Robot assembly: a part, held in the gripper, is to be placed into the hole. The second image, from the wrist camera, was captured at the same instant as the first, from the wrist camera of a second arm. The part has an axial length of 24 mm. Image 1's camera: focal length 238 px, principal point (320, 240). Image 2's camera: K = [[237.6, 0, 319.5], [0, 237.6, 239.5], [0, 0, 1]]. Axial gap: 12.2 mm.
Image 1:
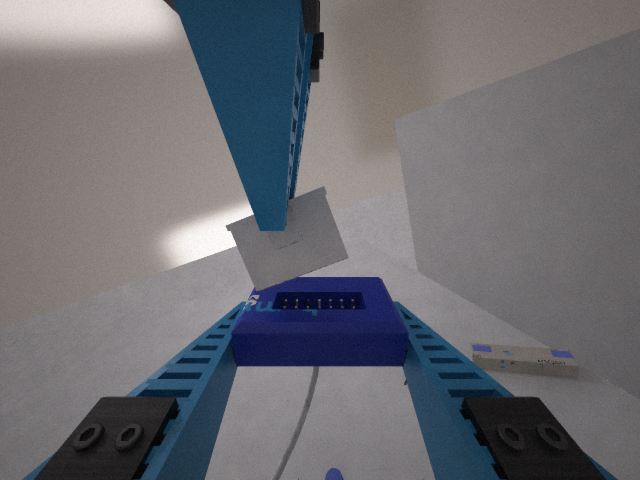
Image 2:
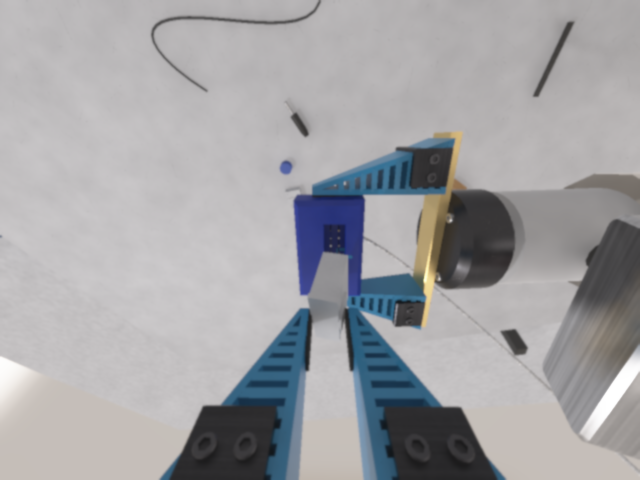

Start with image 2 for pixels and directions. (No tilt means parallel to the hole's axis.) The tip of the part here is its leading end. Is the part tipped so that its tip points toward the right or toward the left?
Its tip points toward the right.
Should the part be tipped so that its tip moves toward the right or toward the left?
Its tip should move toward the left.
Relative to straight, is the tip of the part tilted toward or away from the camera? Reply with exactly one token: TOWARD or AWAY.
TOWARD
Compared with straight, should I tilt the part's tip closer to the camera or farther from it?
Farther from the camera.
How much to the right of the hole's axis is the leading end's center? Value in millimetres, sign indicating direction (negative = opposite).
0.7
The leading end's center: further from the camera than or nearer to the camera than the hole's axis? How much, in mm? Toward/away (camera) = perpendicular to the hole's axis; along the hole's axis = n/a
5.4 mm further
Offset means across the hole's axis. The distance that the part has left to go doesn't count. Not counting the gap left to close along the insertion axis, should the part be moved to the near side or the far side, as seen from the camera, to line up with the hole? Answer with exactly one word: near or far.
near
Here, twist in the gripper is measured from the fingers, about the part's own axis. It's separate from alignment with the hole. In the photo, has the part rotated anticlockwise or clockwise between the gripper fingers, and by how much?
It has rotated 2.9° anticlockwise between the fingers.
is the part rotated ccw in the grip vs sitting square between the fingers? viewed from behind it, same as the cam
yes
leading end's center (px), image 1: (303, 271)
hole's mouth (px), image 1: (319, 300)
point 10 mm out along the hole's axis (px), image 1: (319, 275)
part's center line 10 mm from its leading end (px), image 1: (293, 244)
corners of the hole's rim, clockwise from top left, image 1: (277, 291), (361, 291), (366, 309), (271, 309)
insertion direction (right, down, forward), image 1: [0.00, 0.94, 0.34]
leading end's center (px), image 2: (336, 275)
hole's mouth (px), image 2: (334, 254)
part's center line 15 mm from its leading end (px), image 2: (330, 303)
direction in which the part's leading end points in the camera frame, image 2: [0.25, -0.69, 0.68]
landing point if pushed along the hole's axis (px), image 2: (336, 263)
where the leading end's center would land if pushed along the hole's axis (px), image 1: (304, 301)
